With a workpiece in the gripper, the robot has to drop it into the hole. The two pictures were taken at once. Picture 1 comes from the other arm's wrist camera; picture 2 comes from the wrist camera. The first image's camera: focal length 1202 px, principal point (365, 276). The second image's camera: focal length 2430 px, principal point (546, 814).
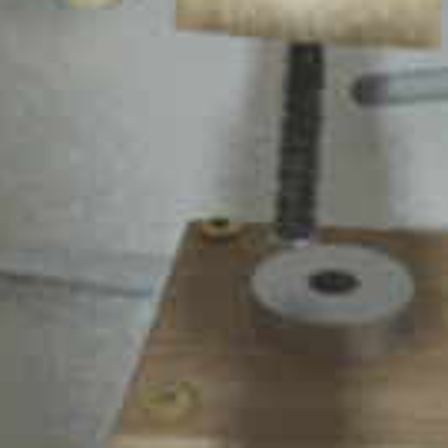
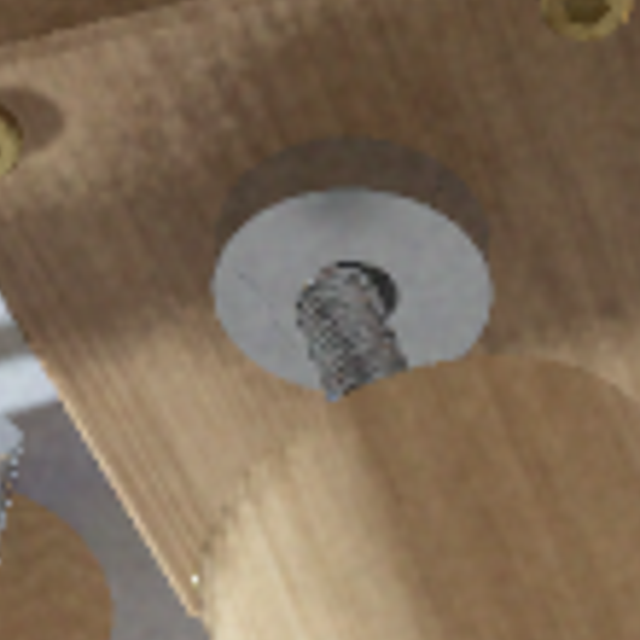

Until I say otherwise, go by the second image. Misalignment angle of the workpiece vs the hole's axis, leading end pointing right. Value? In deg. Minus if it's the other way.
-16
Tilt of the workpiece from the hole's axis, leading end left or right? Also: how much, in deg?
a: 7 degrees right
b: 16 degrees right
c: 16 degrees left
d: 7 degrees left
c
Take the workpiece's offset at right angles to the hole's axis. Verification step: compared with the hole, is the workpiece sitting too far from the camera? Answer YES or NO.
NO
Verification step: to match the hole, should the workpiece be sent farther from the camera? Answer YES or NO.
YES
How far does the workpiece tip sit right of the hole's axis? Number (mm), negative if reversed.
-1.3
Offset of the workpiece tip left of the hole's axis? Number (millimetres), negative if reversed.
+1.3
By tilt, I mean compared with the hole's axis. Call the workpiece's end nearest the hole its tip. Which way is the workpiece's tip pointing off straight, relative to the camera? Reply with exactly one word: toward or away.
away
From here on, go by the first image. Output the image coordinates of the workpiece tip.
(293, 240)
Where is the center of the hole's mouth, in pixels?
(333, 282)
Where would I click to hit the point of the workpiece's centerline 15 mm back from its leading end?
(302, 114)
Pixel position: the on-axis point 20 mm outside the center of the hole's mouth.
(338, 129)
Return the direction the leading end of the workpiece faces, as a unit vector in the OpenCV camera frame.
[-0.08, 0.97, 0.22]
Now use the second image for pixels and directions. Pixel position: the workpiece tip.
(333, 300)
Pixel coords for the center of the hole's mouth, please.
(352, 296)
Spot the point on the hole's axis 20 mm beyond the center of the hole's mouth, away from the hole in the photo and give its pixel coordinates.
(352, 510)
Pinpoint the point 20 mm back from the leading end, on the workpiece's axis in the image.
(420, 504)
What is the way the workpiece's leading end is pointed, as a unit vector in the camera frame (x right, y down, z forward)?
[-0.32, -0.76, 0.56]
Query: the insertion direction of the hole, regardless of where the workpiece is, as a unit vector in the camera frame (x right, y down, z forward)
[-0.04, -0.83, 0.56]
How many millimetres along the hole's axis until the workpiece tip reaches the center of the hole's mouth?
5.4 mm
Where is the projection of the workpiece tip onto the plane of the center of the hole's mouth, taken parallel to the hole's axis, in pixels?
(334, 245)
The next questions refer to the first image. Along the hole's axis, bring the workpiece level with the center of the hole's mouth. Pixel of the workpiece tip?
(293, 279)
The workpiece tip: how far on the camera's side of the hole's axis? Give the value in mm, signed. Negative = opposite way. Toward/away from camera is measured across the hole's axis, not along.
-0.5
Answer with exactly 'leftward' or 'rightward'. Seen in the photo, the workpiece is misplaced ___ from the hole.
leftward
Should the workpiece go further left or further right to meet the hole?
right
